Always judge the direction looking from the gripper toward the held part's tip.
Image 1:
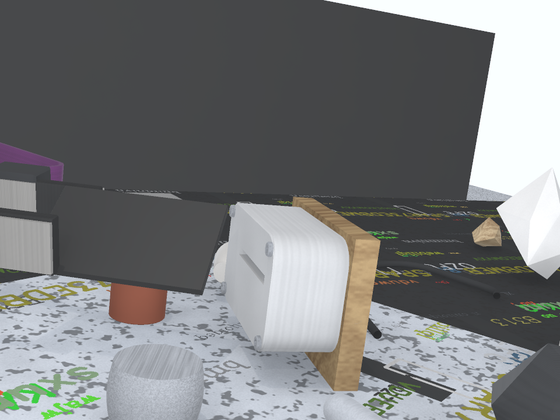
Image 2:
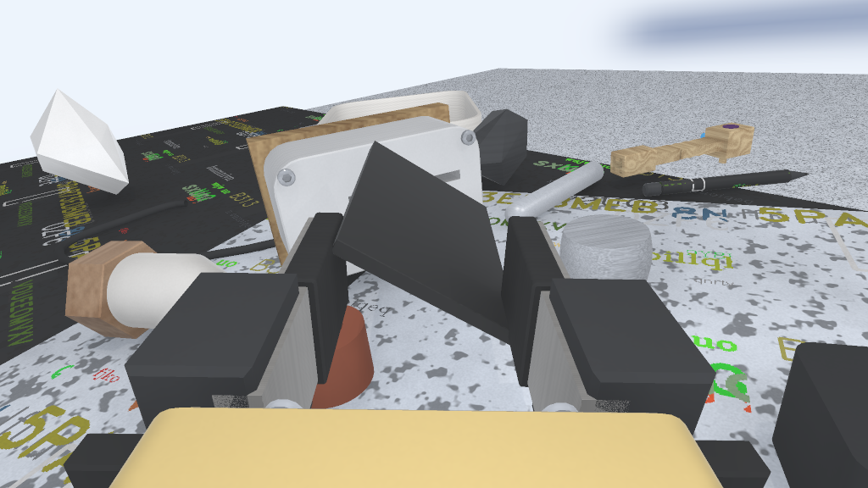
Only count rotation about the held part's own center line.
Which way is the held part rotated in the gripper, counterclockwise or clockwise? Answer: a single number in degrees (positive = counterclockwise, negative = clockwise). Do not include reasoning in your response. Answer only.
-31
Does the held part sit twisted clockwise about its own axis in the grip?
yes
